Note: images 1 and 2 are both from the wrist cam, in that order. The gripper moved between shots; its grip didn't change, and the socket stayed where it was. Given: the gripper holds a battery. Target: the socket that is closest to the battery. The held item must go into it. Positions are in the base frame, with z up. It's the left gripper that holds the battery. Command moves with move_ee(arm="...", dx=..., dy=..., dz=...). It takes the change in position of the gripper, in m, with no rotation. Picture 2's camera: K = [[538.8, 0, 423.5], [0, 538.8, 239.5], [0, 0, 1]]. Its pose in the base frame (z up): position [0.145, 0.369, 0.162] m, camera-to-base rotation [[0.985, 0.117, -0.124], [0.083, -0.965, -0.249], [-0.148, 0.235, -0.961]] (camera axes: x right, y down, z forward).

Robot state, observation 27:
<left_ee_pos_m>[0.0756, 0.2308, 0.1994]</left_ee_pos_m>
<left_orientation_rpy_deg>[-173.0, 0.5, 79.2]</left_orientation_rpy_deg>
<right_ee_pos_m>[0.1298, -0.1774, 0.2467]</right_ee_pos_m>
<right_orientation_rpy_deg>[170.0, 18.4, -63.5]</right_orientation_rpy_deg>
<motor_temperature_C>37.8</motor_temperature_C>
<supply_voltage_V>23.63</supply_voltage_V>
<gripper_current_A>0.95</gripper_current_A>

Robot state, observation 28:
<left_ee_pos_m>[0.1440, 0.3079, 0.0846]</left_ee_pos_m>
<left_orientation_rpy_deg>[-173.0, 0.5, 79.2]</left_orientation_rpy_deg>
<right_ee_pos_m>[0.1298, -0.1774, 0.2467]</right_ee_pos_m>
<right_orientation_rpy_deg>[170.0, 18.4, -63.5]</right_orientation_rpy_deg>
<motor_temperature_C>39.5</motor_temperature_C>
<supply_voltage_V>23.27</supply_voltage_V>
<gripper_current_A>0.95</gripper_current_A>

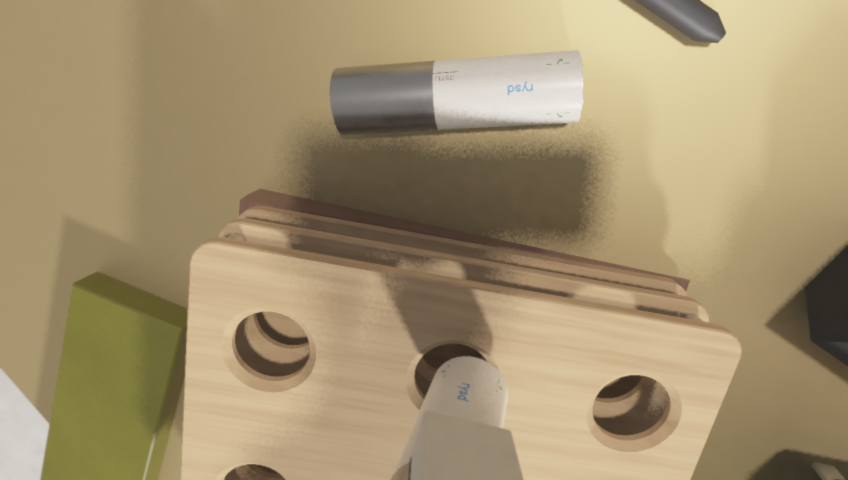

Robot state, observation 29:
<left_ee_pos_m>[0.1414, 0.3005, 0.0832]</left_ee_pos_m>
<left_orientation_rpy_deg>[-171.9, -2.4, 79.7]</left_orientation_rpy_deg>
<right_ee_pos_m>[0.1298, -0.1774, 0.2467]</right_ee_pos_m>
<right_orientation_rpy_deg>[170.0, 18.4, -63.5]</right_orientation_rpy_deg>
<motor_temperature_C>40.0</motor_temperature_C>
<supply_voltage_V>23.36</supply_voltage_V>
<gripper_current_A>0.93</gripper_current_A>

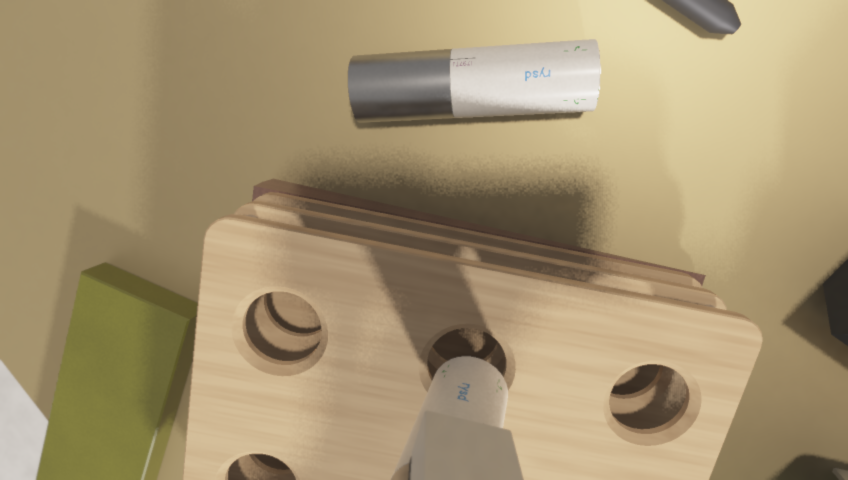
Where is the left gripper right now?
[0.1414, 0.3005, 0.0832]
